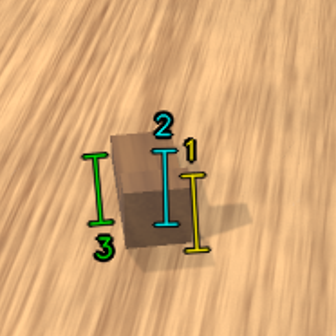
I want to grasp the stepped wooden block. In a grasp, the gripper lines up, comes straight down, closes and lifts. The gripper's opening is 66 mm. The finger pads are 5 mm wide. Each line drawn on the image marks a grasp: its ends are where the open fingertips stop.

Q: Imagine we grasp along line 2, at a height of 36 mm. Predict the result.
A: It's held firmly, and lifts cleanly.
